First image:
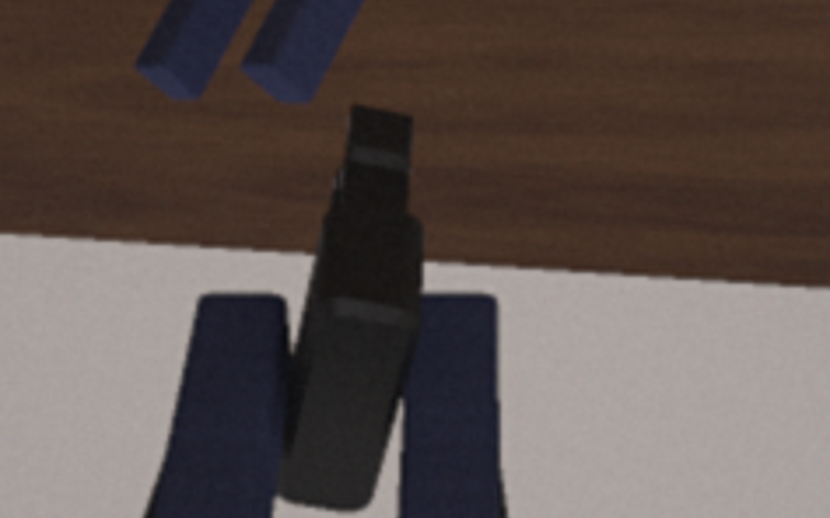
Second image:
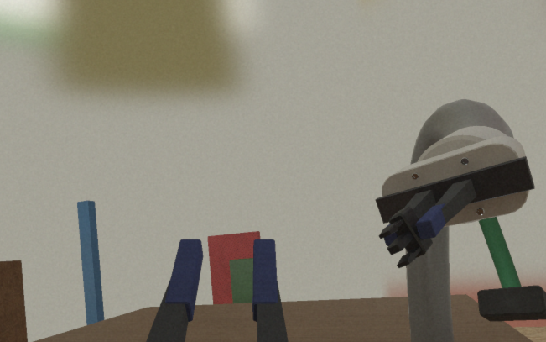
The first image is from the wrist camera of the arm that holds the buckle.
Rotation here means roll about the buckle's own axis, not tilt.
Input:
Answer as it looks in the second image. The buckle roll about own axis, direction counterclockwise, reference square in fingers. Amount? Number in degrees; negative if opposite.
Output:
14
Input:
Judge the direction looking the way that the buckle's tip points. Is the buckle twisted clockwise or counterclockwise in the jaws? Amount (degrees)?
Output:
clockwise, 14°
